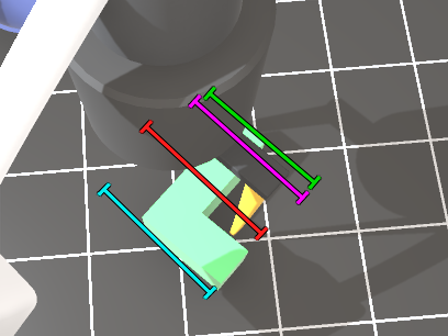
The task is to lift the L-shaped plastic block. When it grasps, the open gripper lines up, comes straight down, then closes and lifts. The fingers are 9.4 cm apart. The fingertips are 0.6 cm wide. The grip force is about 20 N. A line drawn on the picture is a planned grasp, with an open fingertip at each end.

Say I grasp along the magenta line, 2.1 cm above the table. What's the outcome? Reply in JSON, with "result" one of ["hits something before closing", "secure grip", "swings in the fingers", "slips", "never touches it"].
{"result": "secure grip"}
